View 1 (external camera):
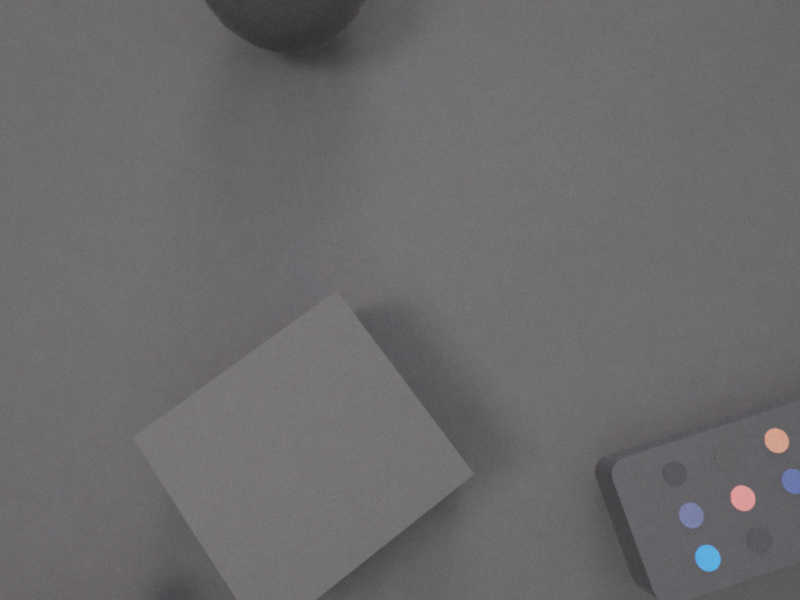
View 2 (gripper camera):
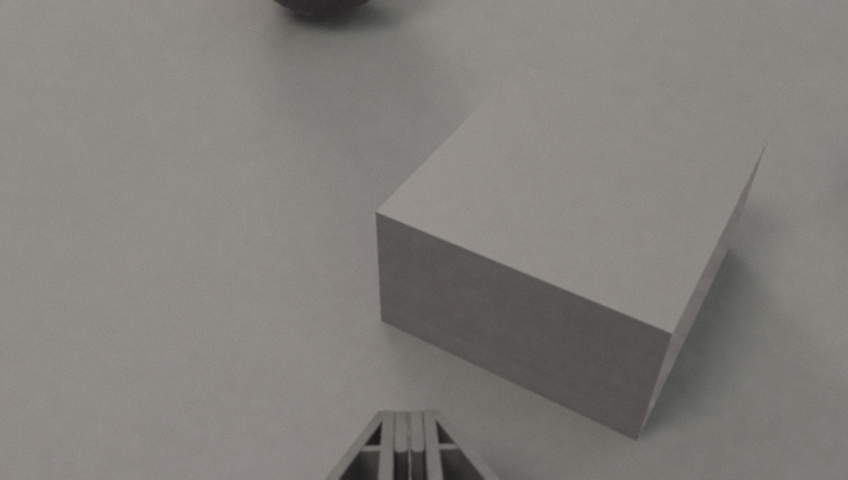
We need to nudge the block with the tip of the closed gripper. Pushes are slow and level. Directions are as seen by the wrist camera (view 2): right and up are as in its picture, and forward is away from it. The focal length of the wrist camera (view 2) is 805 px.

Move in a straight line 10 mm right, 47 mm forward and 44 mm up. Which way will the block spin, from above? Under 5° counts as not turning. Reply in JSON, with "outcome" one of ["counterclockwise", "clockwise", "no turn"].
{"outcome": "clockwise"}

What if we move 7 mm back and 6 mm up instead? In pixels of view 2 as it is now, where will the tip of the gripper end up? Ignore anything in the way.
(408, 410)
